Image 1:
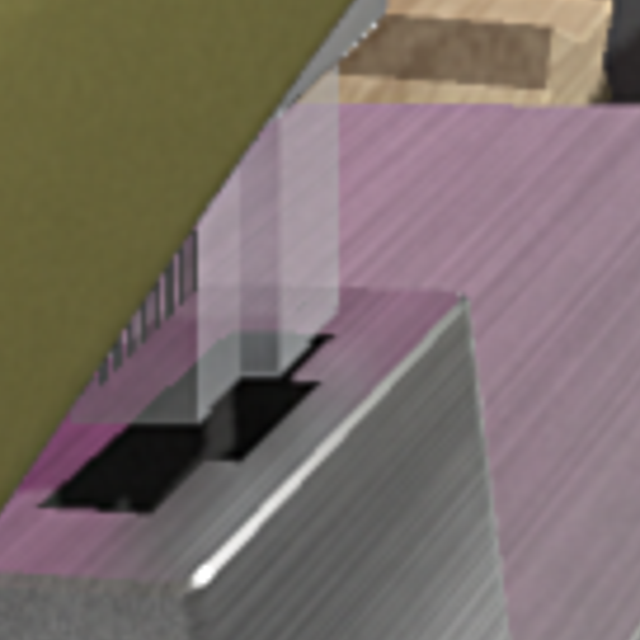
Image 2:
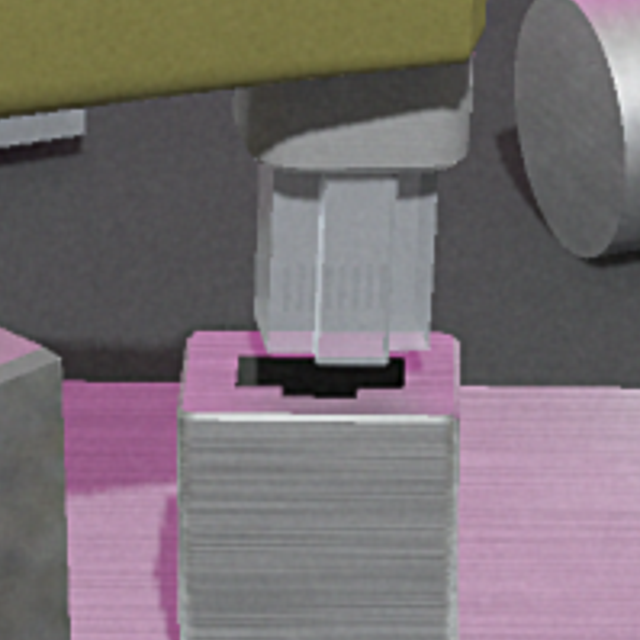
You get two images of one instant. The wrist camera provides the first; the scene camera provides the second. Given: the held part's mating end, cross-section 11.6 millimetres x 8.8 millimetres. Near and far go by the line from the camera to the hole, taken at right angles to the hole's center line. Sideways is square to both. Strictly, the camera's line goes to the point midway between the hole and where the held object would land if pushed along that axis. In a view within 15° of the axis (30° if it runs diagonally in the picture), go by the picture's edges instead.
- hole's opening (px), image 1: (193, 416)
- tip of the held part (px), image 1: (210, 345)
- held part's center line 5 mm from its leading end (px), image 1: (210, 254)
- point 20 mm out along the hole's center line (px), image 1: (148, 55)
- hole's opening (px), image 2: (320, 372)
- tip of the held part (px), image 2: (340, 335)
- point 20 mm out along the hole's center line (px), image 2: (320, 100)
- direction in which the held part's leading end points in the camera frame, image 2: [-0.07, 0.87, 0.50]
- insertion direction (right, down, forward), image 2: [-0.02, 0.91, 0.41]
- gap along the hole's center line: 3 mm
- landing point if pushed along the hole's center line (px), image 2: (340, 372)
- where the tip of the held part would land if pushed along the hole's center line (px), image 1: (216, 395)

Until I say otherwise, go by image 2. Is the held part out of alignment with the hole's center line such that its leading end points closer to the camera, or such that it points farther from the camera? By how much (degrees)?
farther, 6°

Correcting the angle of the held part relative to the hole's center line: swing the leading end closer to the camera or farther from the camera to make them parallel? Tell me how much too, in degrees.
closer, 6°

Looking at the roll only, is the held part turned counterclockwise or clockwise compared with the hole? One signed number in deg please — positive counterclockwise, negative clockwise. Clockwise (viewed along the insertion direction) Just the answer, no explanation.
+10

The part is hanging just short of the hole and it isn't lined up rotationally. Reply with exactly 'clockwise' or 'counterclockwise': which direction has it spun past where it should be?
counterclockwise

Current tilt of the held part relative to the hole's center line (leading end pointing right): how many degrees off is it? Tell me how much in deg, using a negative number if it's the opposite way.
-2

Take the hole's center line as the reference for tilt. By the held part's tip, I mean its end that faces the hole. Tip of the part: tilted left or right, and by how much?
Left by 2°

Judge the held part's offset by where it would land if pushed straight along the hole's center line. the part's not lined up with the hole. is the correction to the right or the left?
to the left

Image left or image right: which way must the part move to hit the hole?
Image left

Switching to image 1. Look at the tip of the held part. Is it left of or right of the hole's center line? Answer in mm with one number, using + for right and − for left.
+1
